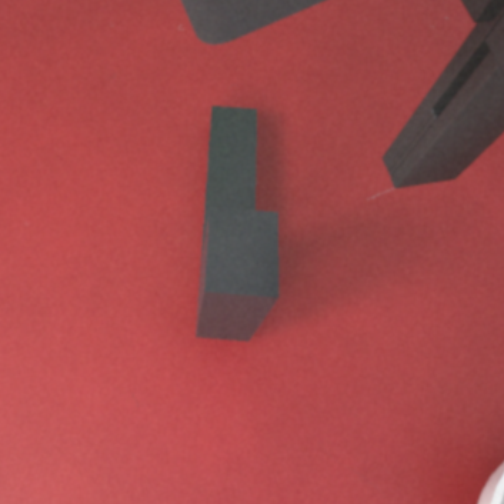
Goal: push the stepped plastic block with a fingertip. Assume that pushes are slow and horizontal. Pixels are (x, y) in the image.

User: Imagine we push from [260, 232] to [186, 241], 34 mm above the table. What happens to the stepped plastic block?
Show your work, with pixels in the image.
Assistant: In the image, it goes mostly left.
The center of mass is at [231, 243]. Projected to the push's height, it's at [233, 236].
The push's line passes through the center of mass.
Pushing left, through the center of mass, slides it with almost no turn.
Answer: It slides along with almost no turn.
